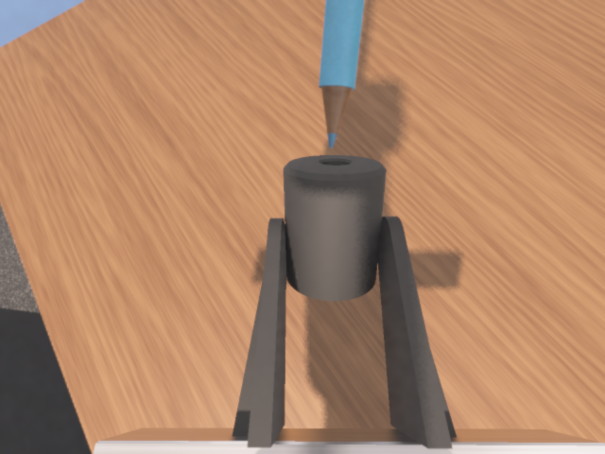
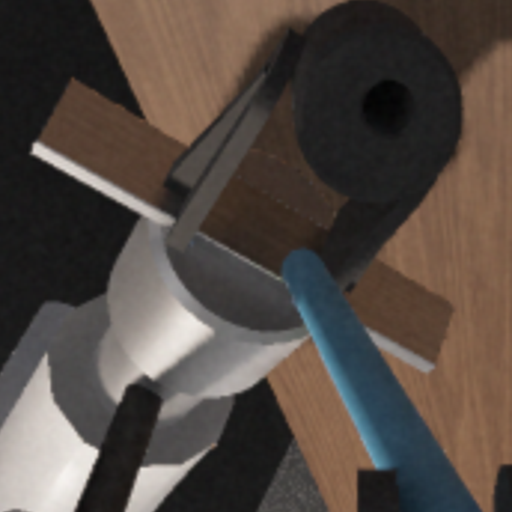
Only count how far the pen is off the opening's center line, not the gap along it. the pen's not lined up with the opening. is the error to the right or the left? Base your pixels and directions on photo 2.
to the left
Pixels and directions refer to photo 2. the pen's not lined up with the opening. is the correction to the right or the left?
to the right
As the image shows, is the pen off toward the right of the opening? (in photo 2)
No
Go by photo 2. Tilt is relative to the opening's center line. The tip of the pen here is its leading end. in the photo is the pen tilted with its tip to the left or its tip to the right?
left
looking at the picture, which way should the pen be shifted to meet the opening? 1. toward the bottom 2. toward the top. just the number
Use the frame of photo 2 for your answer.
2
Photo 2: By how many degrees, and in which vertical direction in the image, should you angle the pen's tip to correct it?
3° up
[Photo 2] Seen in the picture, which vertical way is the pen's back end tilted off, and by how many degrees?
Up, 3°
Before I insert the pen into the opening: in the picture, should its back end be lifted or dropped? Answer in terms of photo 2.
Dropped
